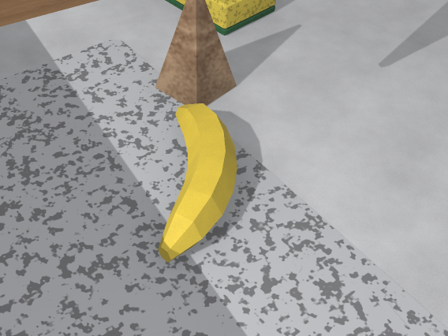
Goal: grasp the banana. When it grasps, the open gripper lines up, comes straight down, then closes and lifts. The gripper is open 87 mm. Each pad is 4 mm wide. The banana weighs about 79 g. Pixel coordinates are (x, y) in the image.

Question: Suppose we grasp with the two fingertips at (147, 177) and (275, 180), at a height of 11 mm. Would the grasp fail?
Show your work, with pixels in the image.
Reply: Way in: clear.
The fingers overlap it by 18 mm from their tips.
Width at the pads: 33 mm
Once gripped, the pads press on it about 5° from head-on.
Weight: about 79 g
Center of mass: (203, 167), 10 mm horizontally from the middle of where it's gripped
The pads can hold that.
Answer: No
